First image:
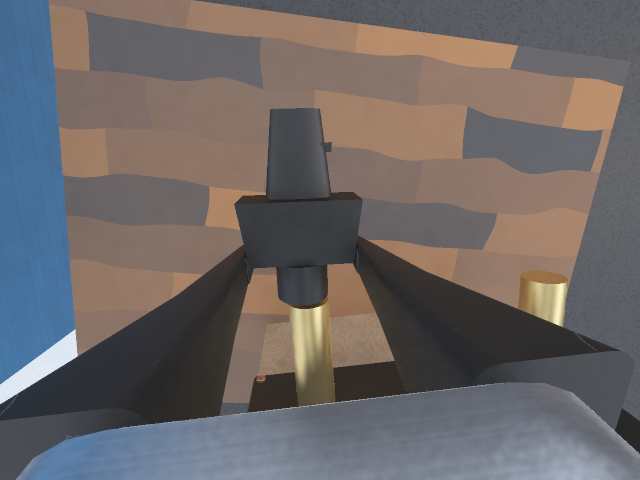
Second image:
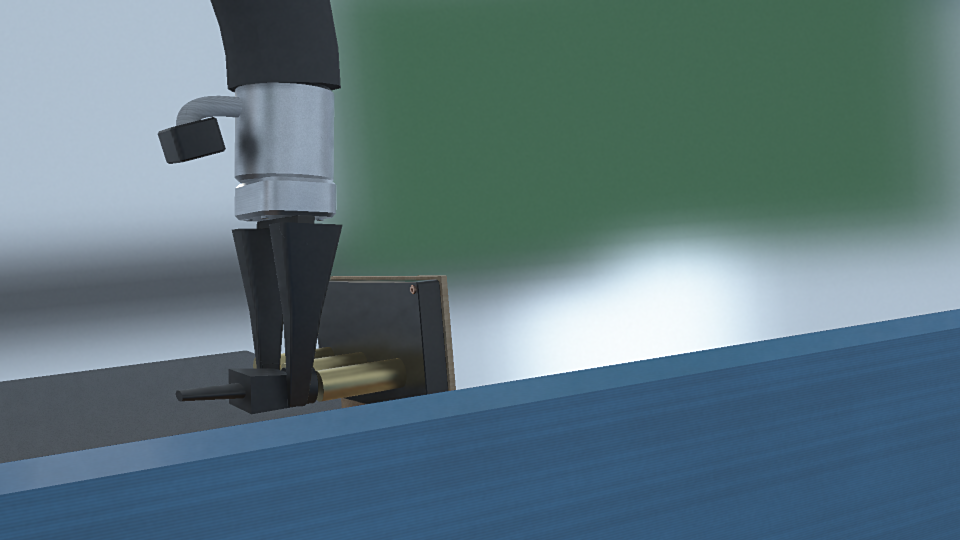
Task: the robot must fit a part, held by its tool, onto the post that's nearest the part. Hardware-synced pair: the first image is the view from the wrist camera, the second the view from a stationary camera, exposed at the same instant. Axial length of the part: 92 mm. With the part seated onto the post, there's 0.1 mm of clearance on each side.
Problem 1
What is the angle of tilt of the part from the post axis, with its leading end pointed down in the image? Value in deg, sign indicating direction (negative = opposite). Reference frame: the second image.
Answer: 4

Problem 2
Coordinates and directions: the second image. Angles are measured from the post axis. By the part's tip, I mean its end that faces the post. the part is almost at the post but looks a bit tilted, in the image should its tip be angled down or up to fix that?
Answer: its tip should be angled up.

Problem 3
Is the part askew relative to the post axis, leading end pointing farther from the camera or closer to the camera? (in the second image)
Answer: Closer

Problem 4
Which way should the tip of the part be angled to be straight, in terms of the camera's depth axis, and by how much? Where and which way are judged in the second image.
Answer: Away from the camera, 2°

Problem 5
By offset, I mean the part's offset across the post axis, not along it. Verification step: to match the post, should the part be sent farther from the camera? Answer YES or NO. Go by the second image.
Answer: YES
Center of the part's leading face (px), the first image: (303, 293)
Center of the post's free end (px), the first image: (308, 300)
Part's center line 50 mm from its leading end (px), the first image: (299, 201)
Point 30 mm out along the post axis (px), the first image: (303, 246)
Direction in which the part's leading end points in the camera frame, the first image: [0.02, 0.96, 0.29]
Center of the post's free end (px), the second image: (317, 386)
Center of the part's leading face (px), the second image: (312, 384)
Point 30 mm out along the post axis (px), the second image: (277, 392)
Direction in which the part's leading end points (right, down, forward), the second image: [0.87, -0.02, 0.49]
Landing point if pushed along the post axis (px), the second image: (318, 383)
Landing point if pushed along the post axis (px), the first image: (303, 302)
